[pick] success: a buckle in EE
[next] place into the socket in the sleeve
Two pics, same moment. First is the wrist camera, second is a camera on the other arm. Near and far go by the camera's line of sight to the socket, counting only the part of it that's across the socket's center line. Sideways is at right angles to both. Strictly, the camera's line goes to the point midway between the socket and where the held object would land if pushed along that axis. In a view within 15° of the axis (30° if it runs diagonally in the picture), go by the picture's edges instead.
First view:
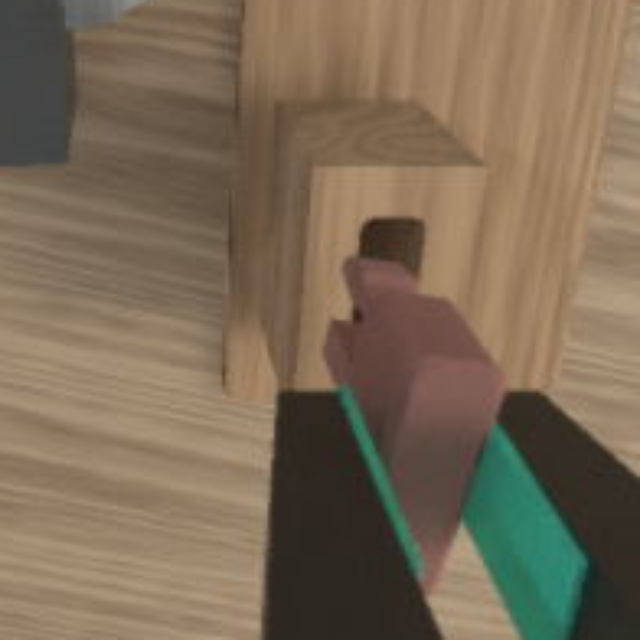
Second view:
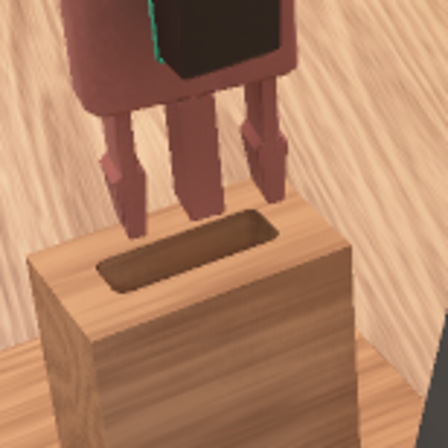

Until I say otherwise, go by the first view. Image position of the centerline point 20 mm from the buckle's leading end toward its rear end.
(385, 409)
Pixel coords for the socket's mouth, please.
(383, 306)
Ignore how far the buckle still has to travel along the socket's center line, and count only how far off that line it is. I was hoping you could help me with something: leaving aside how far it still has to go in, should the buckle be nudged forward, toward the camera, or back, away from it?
back
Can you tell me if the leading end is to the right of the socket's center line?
No
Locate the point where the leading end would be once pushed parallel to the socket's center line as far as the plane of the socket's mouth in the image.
(337, 305)
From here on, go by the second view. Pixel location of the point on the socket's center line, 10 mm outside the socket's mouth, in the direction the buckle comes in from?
(181, 189)
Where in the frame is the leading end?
(200, 205)
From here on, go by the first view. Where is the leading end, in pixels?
(352, 337)
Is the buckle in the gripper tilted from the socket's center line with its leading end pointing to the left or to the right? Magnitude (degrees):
0.0°
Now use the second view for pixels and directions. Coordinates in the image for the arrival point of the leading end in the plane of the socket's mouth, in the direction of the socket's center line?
(207, 274)
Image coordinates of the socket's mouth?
(188, 250)
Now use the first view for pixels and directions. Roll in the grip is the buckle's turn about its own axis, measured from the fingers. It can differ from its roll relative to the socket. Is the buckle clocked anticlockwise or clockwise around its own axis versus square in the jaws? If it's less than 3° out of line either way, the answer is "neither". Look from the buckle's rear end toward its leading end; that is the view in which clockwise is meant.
Clockwise
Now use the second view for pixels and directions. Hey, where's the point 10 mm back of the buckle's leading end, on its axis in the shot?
(193, 141)
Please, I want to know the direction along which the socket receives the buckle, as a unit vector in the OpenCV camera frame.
[0.03, 0.79, 0.61]
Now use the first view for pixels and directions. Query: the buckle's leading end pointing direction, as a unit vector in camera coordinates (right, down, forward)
[0.00, -0.48, 0.88]
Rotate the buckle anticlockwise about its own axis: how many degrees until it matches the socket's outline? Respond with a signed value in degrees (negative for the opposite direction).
8.3
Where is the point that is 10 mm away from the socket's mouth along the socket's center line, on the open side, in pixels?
(399, 336)
